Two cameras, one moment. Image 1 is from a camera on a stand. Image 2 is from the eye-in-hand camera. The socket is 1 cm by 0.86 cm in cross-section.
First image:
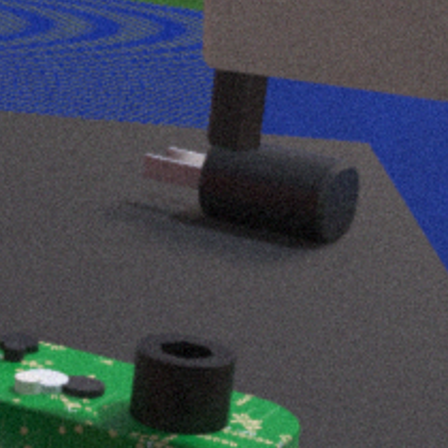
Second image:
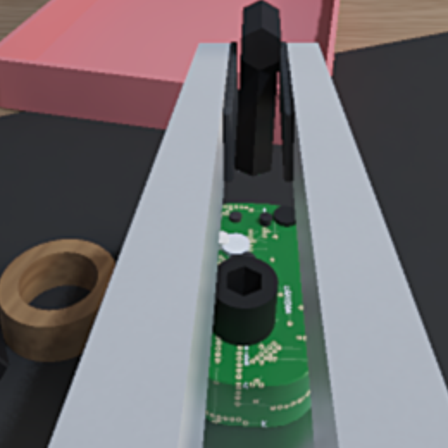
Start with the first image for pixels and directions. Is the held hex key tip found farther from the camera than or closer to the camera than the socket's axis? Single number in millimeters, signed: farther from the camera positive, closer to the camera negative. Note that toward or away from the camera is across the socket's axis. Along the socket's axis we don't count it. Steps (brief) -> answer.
The first image: tip at (232, 146), socket at (186, 350)
The second image: tip at (252, 165), socket at (244, 280)
Let g be the gap along the axis, d the offset away from the first image's camera, and s the offset to the right in the first image
s ≈ 3.6 mm
In the first image it looks 34.4 mm out along the axis: 0.95 g + 0.31 d = 34.4
In the second image it looks 0.3 mm across the axis (right is positive): 0.92 d + 0.39 s = 0.3
Solving: g = 36.6 mm, d = -1.2 mm
=> -1.2

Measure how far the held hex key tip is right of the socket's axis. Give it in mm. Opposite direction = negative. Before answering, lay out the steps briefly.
Tip at (232, 146), socket at (186, 350)
Gap along the axis ≈ 36.6 mm
Pushed straight in, it lands at (207, 355)
Its miss has a component of 21.4 px right
Scale that way ≈ 5.98 px/mm
Offset = 21.4 / 5.98 = 3.6 mm
=> 3.6

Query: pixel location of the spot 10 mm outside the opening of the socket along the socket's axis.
(192, 294)

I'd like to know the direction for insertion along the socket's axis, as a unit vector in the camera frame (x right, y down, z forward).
[-0.06, 0.96, 0.27]

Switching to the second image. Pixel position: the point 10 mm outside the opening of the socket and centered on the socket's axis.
(246, 248)

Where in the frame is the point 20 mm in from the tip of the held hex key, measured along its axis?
(257, 85)

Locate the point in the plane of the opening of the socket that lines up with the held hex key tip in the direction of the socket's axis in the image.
(244, 292)

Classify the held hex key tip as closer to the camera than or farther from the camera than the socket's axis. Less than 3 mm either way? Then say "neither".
Closer
